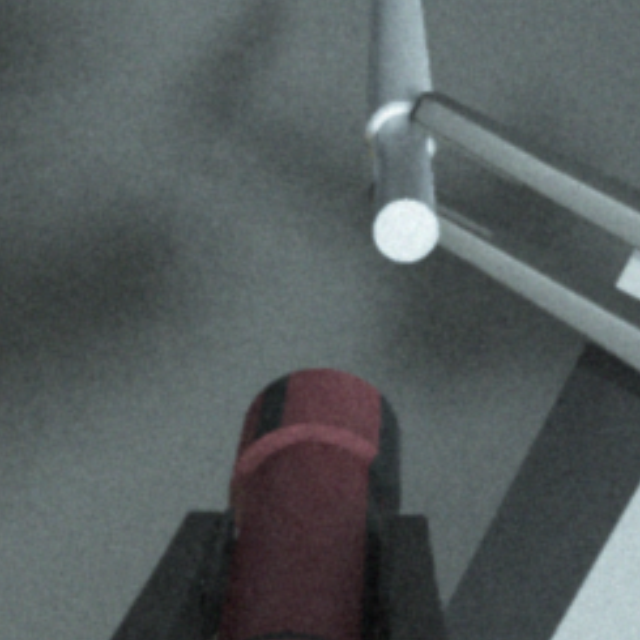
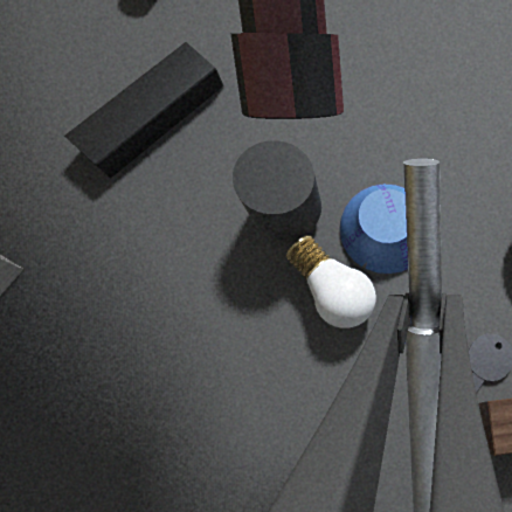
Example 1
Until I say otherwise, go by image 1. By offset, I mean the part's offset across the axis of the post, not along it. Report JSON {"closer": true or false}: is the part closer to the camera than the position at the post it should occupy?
{"closer": false}
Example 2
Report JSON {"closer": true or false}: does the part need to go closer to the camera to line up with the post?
{"closer": true}
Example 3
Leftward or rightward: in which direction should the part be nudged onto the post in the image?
Rightward
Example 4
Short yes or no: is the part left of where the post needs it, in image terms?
Yes
